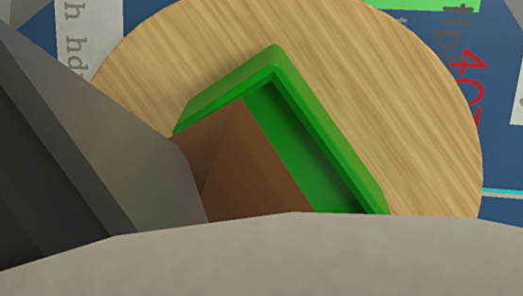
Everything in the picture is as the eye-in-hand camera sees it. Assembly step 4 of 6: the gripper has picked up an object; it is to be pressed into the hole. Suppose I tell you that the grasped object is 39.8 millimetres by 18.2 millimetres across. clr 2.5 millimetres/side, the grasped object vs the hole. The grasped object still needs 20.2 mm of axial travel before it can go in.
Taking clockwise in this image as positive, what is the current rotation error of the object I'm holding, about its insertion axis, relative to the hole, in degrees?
+3.0°
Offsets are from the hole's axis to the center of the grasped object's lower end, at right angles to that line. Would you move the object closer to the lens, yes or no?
No
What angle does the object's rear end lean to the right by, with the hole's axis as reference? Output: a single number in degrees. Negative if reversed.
-3.6
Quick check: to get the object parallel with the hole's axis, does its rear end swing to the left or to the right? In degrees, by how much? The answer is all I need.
Right, 3.6°
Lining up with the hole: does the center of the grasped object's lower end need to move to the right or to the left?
Right
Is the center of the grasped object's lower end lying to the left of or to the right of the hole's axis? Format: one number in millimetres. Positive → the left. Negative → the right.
6
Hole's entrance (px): (284, 183)
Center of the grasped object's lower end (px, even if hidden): (256, 197)
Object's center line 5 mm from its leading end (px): (253, 210)
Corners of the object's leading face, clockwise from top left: (171, 139), (240, 101), (340, 255), (270, 284)
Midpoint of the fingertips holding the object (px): (230, 268)
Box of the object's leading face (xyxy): [171, 101, 340, 284]
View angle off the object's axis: 29.8°
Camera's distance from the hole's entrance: 13.7 cm
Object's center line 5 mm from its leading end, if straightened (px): (255, 209)
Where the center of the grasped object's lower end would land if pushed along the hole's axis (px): (260, 157)
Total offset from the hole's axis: 9 mm
